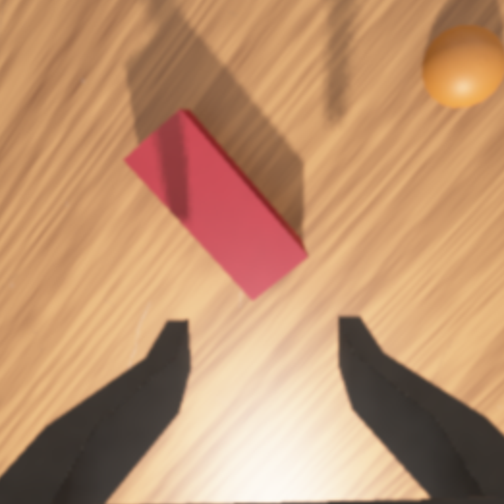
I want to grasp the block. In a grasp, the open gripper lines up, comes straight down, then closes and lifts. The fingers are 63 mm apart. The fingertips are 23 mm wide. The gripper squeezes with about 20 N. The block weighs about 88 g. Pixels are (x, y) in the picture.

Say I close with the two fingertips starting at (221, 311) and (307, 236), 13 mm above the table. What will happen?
It's held firmly, and lifts cleanly.
